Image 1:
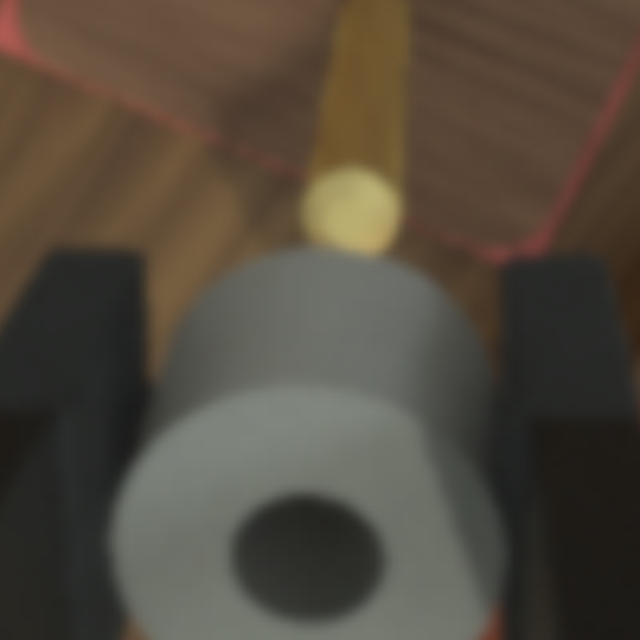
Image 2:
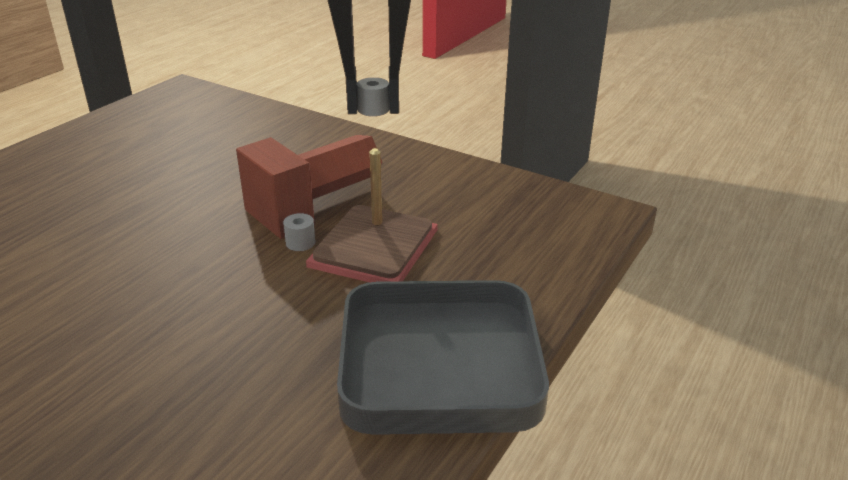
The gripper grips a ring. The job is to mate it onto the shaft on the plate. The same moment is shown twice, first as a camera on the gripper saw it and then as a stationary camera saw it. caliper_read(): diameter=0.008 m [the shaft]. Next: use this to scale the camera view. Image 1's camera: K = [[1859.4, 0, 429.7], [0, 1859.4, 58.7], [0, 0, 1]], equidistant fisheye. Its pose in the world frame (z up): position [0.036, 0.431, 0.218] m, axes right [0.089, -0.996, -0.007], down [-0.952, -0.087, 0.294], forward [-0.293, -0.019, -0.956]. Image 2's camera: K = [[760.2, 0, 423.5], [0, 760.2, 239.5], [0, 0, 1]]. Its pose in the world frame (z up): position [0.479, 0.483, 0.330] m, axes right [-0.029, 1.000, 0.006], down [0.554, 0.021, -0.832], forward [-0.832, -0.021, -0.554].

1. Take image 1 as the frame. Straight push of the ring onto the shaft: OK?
Yes. It's lined up and straight, so guide it straight on.
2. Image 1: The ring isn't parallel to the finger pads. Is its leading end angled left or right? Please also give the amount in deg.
0 degrees
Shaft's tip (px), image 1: [349, 223]
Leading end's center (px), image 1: [327, 400]
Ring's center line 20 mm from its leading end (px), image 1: [307, 559]
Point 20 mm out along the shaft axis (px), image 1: [336, 326]
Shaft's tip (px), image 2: [374, 149]
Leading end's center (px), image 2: [373, 110]
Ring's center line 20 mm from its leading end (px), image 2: [372, 83]
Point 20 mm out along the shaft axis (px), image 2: [374, 125]
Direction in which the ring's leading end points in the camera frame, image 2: [-0.01, 0.83, 0.55]
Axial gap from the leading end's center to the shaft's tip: 32 mm
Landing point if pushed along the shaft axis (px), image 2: [374, 149]
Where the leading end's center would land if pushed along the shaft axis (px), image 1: [349, 223]
